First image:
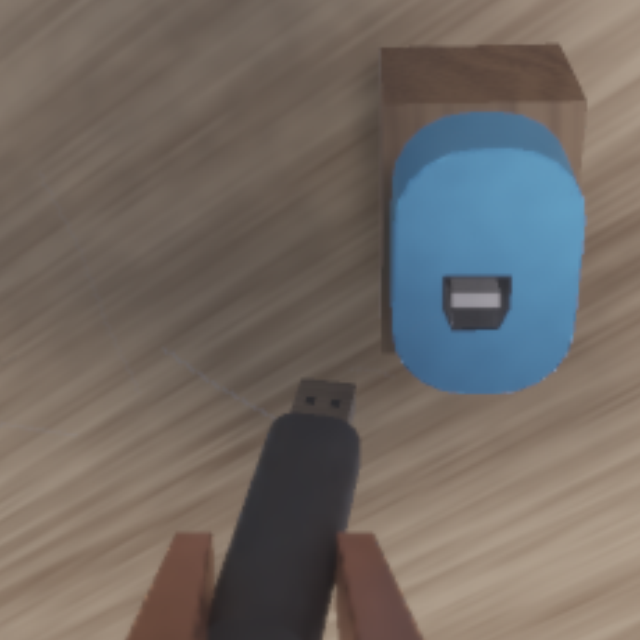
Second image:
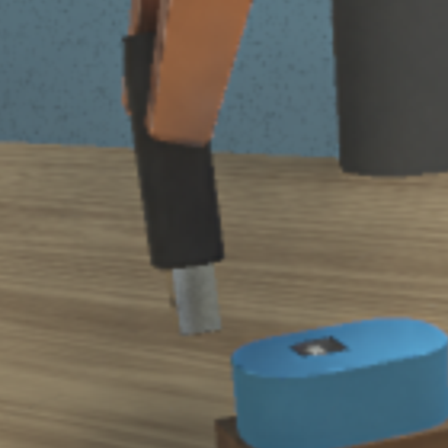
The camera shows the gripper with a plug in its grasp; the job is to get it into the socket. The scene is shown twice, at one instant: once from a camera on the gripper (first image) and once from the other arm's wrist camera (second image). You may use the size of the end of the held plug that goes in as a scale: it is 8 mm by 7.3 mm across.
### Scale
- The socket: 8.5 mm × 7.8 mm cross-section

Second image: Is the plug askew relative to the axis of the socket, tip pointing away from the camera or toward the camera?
toward
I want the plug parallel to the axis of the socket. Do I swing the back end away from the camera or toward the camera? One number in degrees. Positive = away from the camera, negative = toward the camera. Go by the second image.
-7.2
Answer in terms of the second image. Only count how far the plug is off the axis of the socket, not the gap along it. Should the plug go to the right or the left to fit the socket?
It should go to the right.
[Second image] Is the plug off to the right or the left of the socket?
It's off to the left.
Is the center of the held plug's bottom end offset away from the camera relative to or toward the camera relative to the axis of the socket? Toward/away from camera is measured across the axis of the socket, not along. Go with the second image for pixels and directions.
away
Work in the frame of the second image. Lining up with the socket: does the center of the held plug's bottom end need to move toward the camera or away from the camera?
toward
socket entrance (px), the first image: [476, 303]
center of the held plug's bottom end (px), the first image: [328, 401]
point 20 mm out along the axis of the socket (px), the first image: [490, 383]
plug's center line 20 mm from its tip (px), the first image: [304, 486]
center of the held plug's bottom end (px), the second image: [197, 331]
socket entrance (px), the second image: [318, 347]
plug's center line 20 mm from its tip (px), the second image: [181, 217]
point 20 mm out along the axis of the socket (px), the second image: [309, 230]
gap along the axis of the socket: 0.6 mm
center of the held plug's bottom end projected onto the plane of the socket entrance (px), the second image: [197, 334]
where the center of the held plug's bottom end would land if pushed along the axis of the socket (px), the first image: [328, 398]
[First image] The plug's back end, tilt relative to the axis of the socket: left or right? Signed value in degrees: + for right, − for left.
-7.4
